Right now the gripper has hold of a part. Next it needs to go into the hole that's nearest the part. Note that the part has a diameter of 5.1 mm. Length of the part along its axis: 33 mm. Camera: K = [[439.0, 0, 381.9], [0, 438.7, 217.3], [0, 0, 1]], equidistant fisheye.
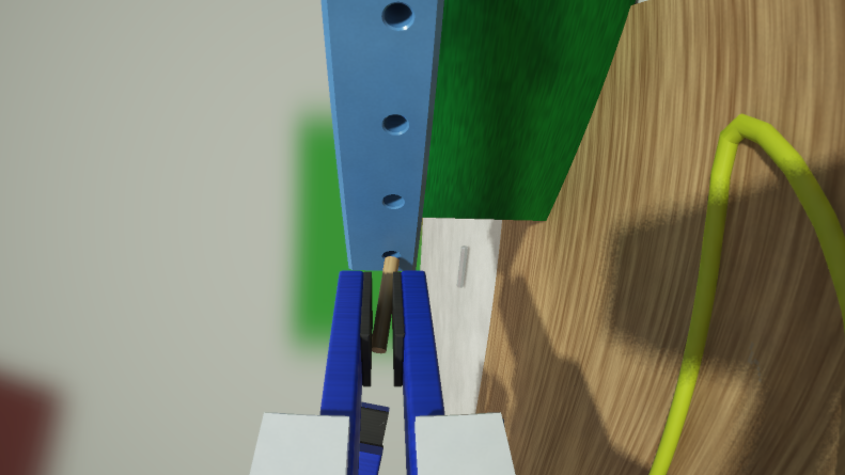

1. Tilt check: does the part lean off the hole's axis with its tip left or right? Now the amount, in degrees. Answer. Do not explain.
6 degrees right

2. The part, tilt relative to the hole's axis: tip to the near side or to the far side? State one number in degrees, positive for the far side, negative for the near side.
0
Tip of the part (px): (391, 260)
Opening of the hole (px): (391, 256)
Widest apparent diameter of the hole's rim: 17 px
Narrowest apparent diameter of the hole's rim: 9 px
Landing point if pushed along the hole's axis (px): (392, 256)
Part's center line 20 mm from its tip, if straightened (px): (390, 312)
